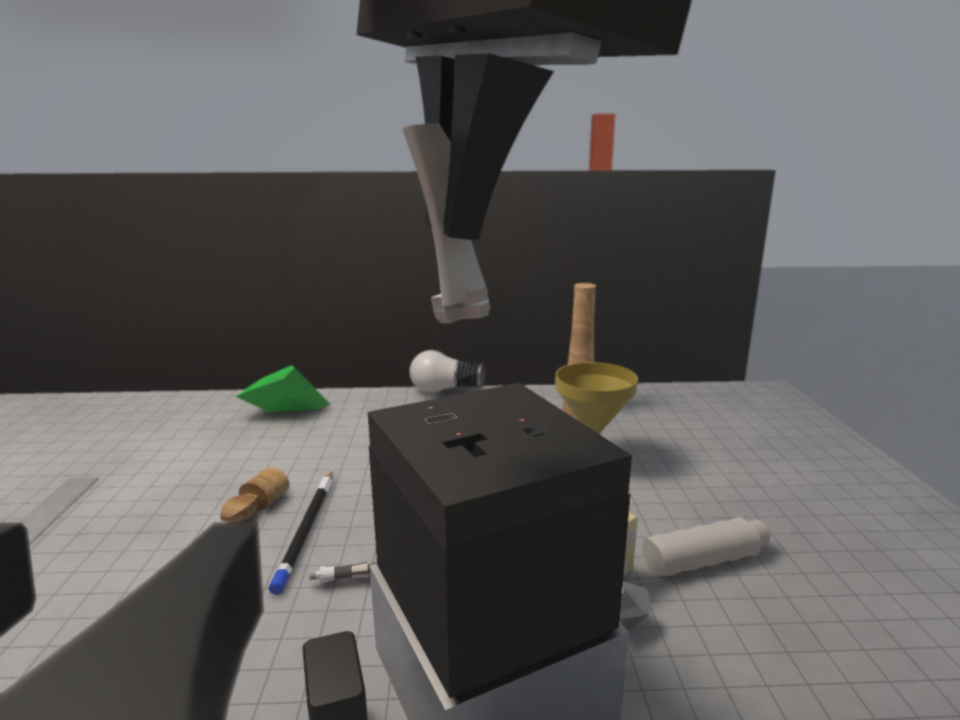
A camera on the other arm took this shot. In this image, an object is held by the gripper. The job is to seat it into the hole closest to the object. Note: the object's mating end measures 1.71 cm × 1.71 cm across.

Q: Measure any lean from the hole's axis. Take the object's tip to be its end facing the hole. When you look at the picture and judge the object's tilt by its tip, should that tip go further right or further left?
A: The tip should go further left.
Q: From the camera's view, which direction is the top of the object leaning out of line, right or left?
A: Left
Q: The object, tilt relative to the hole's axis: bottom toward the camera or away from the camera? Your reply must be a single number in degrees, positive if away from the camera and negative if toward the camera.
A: -6
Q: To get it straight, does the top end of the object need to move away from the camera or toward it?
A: Toward
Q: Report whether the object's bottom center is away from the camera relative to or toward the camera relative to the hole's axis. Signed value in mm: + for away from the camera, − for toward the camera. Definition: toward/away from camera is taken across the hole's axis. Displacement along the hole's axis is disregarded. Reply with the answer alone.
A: +3
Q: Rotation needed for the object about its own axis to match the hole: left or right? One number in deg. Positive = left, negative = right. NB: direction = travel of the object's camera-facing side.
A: +21
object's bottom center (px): (469,317)
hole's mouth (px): (471,446)
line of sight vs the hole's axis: 63 degrees
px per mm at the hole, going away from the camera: 1.2
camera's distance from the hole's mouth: 24.2 cm
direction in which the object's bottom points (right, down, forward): [0.21, 0.95, 0.23]
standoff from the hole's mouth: 51 mm
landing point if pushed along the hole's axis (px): (471,443)
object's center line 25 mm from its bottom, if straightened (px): (468,247)
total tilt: 13 degrees
